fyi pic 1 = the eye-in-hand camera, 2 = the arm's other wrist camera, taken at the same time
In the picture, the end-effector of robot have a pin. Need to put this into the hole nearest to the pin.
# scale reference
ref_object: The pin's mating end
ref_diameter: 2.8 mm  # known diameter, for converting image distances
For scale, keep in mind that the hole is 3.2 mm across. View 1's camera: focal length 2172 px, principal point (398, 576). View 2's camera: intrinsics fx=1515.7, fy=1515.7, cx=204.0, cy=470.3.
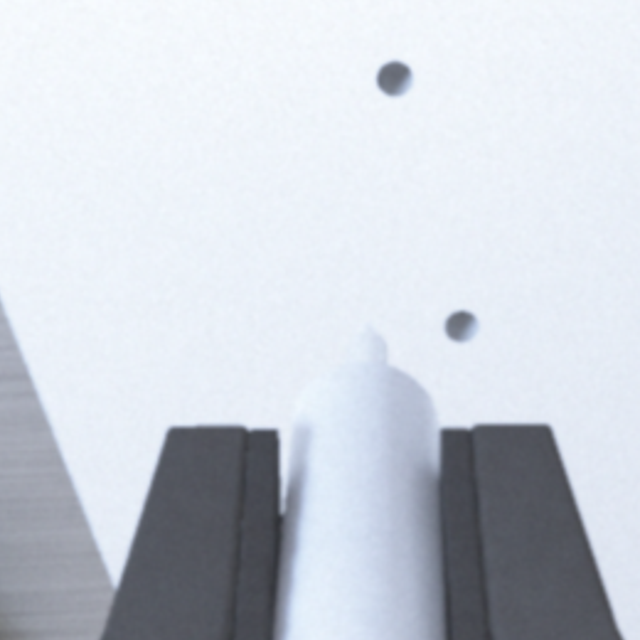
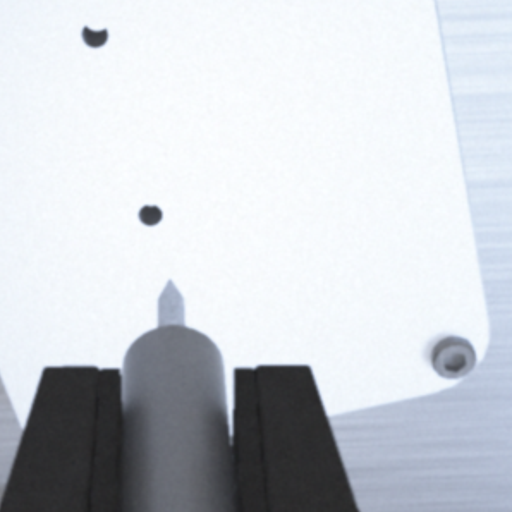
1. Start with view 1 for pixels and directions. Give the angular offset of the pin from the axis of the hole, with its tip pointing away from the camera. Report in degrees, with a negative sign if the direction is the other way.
1
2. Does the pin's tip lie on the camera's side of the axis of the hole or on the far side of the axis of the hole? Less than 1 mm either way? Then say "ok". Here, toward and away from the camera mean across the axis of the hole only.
far side
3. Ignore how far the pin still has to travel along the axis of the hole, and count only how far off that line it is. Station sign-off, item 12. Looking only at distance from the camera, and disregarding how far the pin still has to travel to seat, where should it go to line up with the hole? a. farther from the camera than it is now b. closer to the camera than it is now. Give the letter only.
b
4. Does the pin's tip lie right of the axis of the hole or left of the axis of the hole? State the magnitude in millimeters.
left, 2.7 mm
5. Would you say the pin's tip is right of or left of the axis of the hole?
left
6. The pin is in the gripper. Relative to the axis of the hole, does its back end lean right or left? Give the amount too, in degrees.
left, 1 degree
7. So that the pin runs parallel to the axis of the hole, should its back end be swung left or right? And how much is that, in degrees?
right, 1 degree
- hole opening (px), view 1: (395, 79)
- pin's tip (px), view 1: (368, 323)
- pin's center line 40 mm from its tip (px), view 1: (360, 622)
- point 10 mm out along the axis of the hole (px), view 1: (397, 123)
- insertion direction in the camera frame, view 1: [-0.02, -0.54, 0.84]
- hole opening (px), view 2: (150, 215)
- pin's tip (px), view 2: (170, 280)
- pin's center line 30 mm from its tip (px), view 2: (176, 456)
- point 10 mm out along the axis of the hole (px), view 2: (149, 254)
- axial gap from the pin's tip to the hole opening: 29.6 mm
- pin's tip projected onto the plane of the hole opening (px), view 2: (169, 156)
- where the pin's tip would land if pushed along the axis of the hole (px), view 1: (365, 167)
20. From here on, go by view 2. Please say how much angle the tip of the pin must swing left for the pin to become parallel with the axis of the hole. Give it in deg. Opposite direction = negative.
-1
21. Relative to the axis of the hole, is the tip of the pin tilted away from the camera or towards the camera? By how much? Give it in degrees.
towards, 1 degree
